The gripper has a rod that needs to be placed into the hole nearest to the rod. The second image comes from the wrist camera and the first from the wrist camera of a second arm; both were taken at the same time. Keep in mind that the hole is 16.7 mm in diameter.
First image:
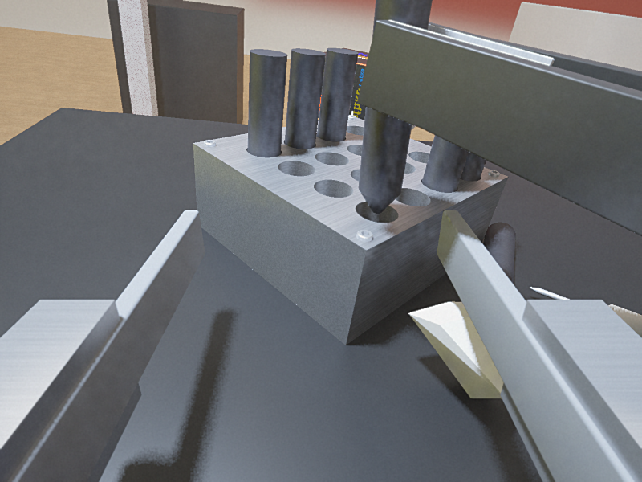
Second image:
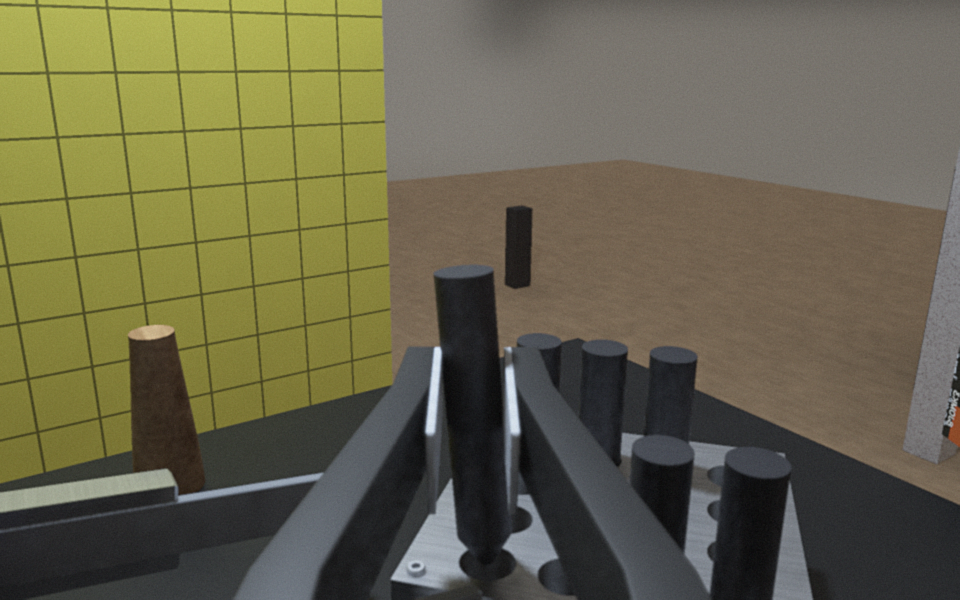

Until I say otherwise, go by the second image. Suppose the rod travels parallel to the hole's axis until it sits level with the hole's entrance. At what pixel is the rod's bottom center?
x=486, y=562

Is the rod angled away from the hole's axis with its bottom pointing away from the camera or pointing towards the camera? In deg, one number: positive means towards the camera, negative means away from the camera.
3

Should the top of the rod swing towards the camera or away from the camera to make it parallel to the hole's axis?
towards

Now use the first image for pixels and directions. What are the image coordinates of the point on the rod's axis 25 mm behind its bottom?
x=384, y=149

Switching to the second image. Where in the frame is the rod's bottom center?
x=486, y=561

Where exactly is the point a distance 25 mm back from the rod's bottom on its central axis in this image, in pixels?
x=480, y=482

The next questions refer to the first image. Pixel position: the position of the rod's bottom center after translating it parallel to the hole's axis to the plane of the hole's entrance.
x=376, y=211

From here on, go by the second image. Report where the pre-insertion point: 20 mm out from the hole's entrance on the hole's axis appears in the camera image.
x=488, y=501

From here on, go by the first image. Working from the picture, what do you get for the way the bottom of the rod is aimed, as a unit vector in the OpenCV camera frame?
[-0.03, 0.81, 0.58]

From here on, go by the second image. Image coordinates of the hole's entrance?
x=487, y=562

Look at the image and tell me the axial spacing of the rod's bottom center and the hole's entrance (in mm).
0

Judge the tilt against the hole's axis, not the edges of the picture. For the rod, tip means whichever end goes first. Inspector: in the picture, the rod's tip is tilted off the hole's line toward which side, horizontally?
Right

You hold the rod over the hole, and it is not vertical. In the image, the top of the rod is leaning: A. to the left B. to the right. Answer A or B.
A

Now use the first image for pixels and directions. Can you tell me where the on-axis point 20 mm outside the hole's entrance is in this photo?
x=387, y=162

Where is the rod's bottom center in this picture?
x=377, y=211

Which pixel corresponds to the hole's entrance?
x=376, y=211
